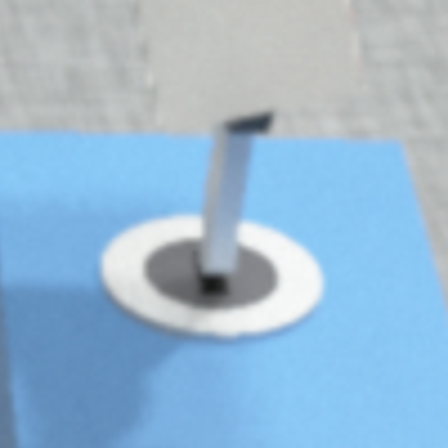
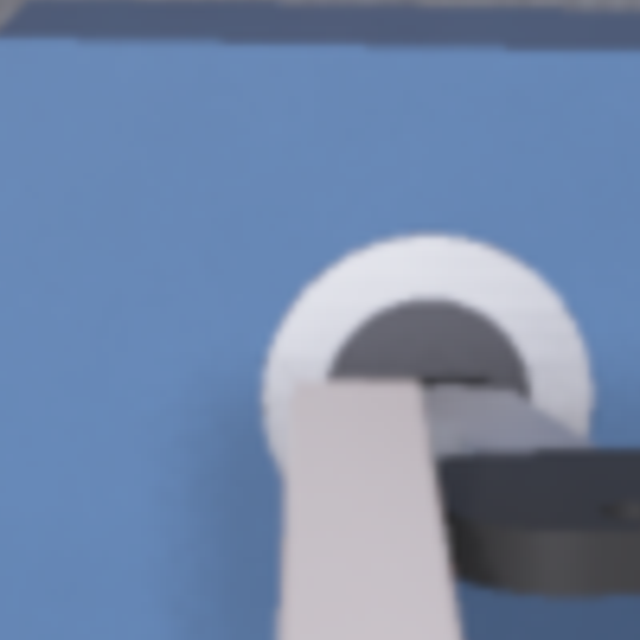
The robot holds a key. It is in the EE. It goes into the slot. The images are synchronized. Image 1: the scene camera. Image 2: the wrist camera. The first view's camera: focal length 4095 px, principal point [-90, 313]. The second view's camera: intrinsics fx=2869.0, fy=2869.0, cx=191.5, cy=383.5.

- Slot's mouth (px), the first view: [211, 273]
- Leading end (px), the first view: [213, 264]
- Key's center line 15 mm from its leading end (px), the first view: [228, 158]
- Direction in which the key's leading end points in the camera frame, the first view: [-0.05, 0.73, 0.69]
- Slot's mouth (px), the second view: [427, 399]
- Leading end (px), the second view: [439, 404]
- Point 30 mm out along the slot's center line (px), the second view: [466, 493]
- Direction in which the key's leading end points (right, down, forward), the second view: [-0.19, -0.19, 0.96]
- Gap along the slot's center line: 1.7 mm
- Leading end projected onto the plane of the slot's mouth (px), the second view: [437, 400]
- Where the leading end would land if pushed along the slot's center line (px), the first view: [211, 277]
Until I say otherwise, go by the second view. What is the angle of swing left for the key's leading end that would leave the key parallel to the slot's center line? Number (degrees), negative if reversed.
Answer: -11
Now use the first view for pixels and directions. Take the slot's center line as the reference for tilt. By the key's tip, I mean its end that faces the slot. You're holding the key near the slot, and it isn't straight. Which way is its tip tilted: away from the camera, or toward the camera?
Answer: away
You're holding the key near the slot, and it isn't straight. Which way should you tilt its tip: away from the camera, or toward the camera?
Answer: toward
